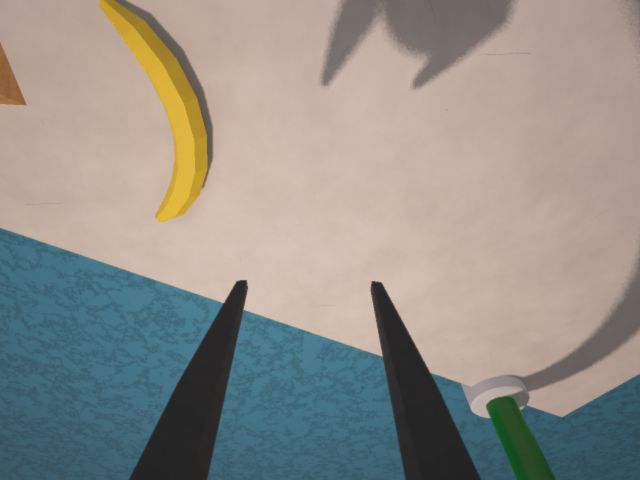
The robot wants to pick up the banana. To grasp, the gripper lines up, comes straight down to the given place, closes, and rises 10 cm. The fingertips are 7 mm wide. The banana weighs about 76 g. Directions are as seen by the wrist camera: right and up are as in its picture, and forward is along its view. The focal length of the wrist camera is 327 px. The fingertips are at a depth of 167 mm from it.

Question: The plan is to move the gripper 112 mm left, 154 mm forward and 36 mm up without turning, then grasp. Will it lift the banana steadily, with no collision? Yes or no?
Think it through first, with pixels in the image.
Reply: Open fingertips: [167, 226] and [232, 227]
Their height above the table: 19 mm
Way in: clear.
Between the pads: nothing. They close 9 mm short of it.
Answer: No

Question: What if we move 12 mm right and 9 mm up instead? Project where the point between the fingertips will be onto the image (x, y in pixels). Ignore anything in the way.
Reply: [332, 266]

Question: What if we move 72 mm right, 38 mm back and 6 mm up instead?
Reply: [488, 281]

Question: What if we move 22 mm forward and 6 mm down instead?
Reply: [310, 288]

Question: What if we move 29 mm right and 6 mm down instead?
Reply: [365, 296]

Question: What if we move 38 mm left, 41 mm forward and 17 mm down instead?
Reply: [252, 301]

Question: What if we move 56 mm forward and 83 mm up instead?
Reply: [312, 151]

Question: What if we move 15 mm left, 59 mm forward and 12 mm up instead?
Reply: [290, 256]

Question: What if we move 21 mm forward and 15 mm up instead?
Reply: [310, 253]
